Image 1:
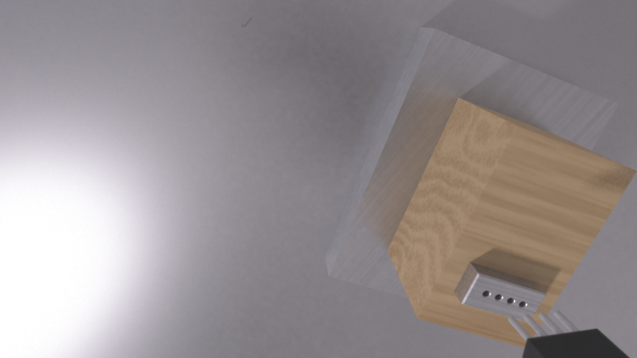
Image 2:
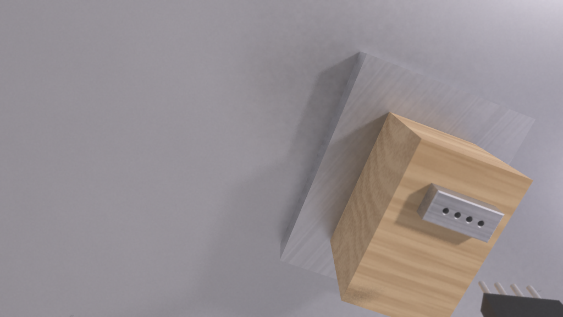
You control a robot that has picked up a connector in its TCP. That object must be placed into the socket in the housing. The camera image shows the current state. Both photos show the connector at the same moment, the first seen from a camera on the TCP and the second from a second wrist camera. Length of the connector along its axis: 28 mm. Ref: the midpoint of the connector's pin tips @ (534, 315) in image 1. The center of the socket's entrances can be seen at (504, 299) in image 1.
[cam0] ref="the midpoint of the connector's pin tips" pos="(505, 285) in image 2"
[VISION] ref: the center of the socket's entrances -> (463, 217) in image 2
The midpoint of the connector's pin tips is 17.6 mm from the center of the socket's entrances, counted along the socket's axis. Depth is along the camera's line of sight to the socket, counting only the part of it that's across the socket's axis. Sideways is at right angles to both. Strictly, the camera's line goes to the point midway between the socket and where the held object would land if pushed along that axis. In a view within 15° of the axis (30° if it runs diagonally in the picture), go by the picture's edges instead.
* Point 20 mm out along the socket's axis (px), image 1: (549, 357)
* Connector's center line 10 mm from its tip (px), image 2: (523, 312)
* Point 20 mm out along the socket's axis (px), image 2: (501, 258)
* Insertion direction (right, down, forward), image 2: [0.02, -0.31, 0.95]
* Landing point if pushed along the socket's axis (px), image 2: (472, 246)
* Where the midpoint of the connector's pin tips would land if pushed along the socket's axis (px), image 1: (495, 269)
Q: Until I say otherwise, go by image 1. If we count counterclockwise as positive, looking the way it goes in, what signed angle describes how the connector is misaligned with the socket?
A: 19.3°
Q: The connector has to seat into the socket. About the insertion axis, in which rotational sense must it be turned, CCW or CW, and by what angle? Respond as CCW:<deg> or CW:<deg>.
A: CW:19.3
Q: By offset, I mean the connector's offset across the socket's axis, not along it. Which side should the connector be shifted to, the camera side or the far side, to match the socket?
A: The far side, 8.9 mm.
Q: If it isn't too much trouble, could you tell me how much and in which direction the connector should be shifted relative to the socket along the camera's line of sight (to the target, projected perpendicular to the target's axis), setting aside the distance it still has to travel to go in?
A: 8.9 mm away from the camera
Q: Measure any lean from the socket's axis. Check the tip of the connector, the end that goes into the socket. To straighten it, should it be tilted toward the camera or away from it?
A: Away from it
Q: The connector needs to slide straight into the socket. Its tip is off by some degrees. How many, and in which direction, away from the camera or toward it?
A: 7.1 degrees, toward the camera.
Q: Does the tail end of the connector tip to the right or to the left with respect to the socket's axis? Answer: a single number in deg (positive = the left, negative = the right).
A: -3.8
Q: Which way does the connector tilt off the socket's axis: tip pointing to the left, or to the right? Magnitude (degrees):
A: 3.8° left
